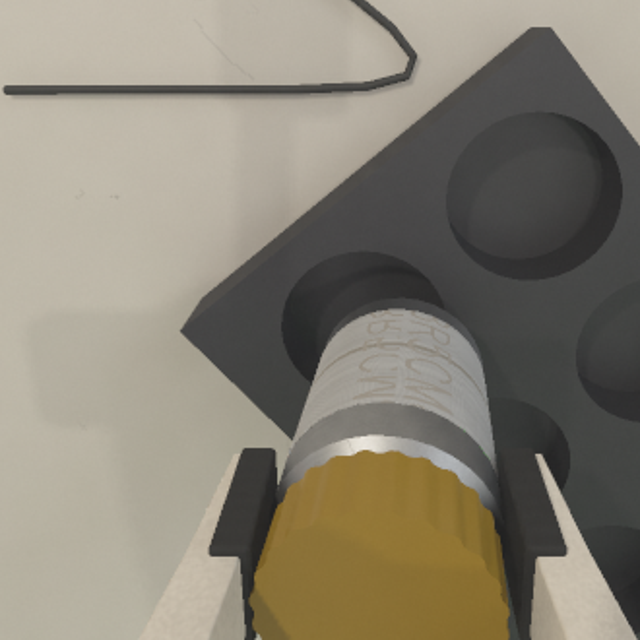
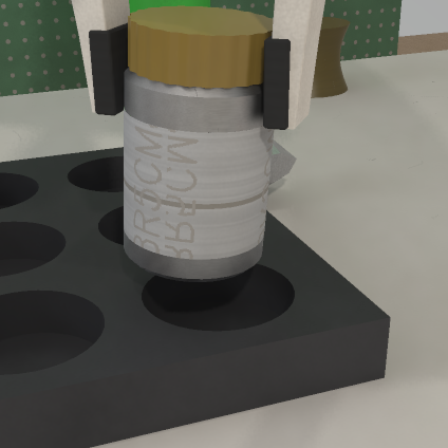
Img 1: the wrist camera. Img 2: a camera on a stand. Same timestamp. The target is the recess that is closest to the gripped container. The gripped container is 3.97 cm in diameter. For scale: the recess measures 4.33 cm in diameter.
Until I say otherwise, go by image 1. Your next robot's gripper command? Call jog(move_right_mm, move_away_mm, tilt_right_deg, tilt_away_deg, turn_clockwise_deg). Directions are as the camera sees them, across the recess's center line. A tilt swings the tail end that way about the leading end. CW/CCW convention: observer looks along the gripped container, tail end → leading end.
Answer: jog(-9.7, -5.8, 4, 0, 0)
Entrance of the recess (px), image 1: (364, 328)
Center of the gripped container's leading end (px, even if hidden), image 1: (402, 367)
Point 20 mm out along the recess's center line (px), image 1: (361, 372)
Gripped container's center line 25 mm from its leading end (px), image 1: (395, 434)
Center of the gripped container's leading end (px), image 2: (193, 252)
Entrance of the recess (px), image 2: (218, 292)
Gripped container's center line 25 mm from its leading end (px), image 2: (197, 170)
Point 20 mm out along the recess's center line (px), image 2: (217, 226)
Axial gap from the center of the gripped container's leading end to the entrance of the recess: 8.3 mm
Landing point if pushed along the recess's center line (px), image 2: (193, 278)
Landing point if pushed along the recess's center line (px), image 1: (401, 349)
